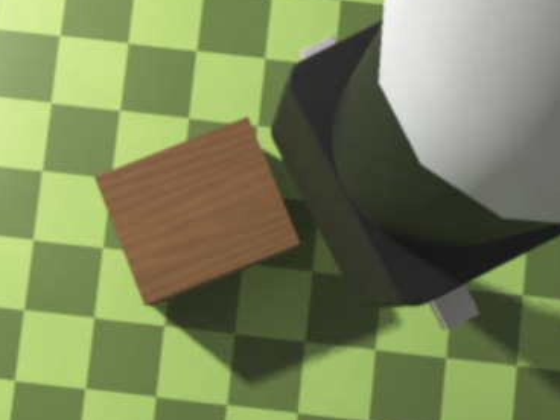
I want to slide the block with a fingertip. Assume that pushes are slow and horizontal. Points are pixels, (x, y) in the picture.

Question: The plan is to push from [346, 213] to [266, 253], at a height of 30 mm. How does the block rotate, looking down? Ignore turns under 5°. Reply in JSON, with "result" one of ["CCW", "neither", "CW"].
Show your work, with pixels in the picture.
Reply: In the picture, it goes mostly left.
The center of mass is at [197, 216].
The push's line passes below the center of mass.
Pushing left, below the center of mass, turns it clockwise.
Answer: {"result": "CW"}
